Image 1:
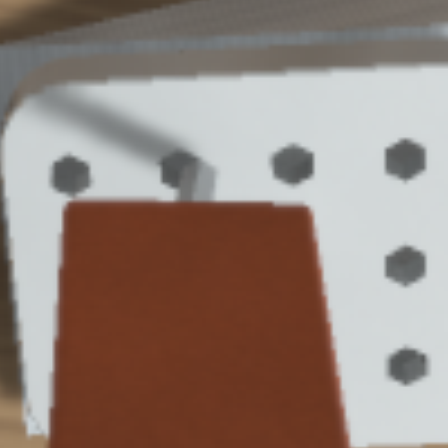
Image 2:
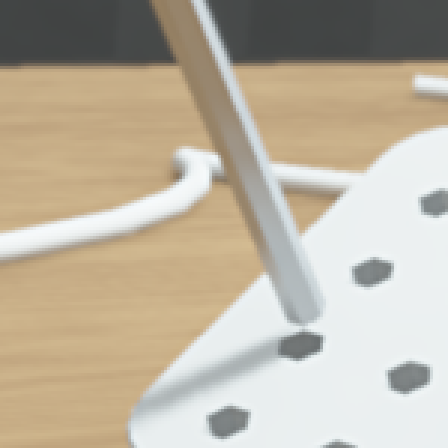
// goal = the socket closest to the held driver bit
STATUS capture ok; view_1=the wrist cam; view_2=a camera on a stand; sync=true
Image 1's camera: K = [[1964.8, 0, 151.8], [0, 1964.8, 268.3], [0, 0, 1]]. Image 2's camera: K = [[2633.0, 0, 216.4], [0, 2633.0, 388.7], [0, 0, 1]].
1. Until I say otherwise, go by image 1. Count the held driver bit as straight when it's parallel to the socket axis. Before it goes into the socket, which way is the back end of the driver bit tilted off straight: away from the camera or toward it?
The back end is tilted 5° toward the camera.

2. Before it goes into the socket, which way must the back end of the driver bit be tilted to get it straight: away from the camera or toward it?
The back end must be tilted 5° away from the camera.

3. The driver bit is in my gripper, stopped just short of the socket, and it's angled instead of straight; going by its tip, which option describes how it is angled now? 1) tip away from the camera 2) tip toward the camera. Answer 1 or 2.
1

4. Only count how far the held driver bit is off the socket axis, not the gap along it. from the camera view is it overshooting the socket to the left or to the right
to the right

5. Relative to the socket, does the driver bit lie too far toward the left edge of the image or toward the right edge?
It lies too far toward the right edge.
